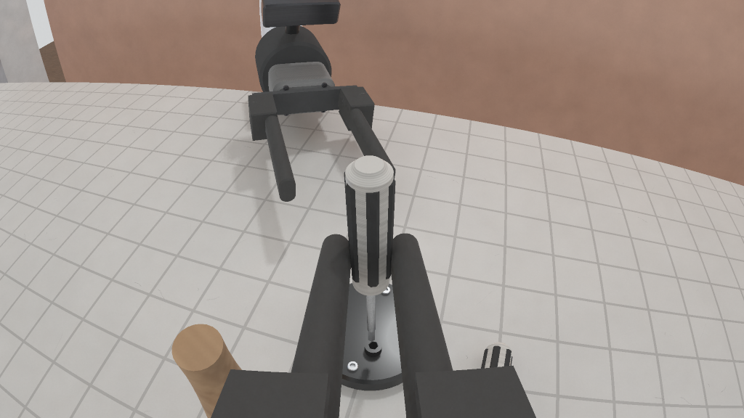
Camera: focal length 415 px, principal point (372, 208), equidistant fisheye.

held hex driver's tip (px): (371, 338)
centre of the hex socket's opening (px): (373, 345)
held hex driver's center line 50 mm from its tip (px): (370, 279)
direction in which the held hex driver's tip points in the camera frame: [0.01, 0.72, 0.69]
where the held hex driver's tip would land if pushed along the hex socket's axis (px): (371, 349)
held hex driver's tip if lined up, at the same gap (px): (373, 333)
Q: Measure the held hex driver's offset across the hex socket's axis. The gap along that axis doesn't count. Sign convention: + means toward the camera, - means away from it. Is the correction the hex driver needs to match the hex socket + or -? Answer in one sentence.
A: The correction is -.
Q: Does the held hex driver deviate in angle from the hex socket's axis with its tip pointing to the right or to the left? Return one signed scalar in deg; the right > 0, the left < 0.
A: +1.6
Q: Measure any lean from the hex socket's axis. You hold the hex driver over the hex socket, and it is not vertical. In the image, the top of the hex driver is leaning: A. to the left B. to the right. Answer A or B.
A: A
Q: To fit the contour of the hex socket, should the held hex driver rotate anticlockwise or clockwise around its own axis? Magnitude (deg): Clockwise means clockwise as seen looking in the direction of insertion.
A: Can't tell exactly from this view: somewhere between 12.0 degrees anticlockwise and 48.0 degrees anticlockwise. I'd look again from closer, or from another side.
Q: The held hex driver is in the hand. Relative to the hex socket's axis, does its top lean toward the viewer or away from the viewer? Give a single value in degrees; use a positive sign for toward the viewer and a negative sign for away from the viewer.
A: +2.2
